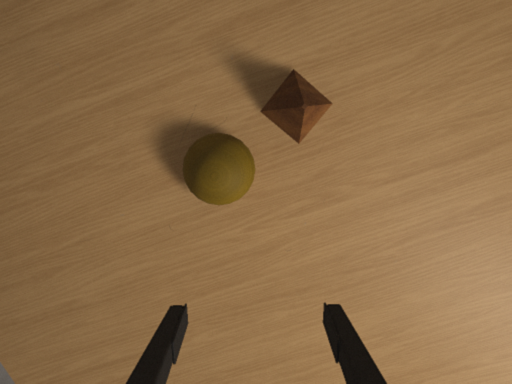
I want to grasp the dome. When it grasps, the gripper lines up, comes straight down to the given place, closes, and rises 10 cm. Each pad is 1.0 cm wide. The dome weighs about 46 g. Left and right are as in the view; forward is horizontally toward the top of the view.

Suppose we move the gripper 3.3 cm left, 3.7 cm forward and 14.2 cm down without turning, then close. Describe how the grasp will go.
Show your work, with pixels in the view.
Open fingertips: (182, 173) and (252, 172)
Their height above the table: 2.0 cm
Way in: clear.
The fingers overlap it by 1.3 cm from their tips.
They meet a corner or a slope.
That's too steep for friction to hold.
Answer: It slips out of the fingers as they lift.

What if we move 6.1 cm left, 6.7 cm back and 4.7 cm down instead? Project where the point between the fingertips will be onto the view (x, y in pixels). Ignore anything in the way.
(161, 357)

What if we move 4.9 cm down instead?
(255, 262)

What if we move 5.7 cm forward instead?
(255, 190)

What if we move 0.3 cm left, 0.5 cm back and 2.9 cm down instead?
(249, 287)
